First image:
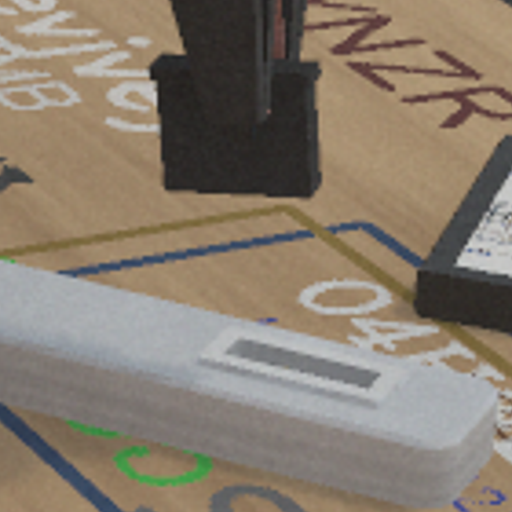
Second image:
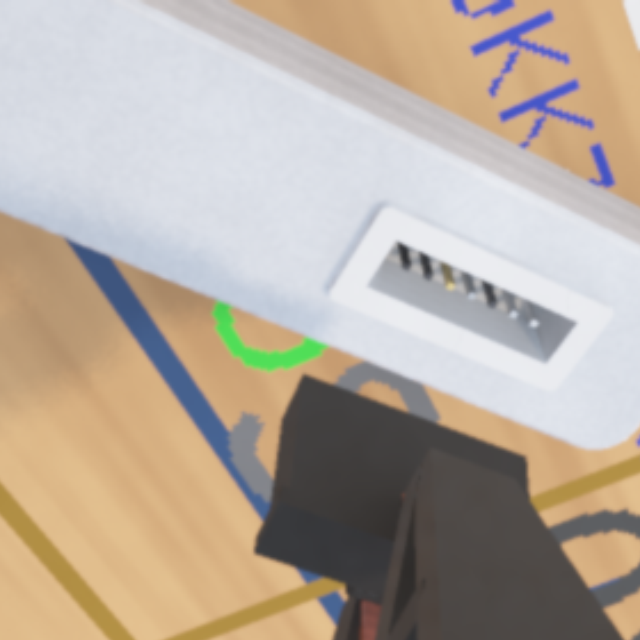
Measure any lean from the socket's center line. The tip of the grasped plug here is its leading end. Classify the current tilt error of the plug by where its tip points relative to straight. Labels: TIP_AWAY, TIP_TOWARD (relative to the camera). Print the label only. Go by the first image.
TIP_TOWARD
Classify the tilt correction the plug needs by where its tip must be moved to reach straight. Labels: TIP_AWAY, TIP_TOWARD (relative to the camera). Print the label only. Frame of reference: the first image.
TIP_AWAY
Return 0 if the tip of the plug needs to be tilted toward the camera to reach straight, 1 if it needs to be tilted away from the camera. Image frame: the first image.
1
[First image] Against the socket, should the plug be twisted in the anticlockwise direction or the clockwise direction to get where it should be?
clockwise
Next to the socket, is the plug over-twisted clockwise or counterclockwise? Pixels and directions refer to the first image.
counterclockwise
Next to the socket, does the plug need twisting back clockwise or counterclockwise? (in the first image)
clockwise
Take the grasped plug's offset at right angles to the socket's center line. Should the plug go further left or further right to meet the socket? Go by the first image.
right
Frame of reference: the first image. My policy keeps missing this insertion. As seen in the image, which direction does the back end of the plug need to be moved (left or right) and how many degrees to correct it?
Right, 8 degrees
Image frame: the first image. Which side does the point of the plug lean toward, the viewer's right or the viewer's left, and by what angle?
The viewer's right, 8°
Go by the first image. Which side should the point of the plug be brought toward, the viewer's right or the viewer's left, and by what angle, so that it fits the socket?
The viewer's left, 8°
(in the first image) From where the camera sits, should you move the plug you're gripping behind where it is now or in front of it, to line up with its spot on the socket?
In front
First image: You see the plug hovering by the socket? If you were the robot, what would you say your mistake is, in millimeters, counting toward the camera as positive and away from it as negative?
-2.3 mm
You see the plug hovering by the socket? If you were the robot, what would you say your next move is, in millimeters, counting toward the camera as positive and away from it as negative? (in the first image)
+2.3 mm
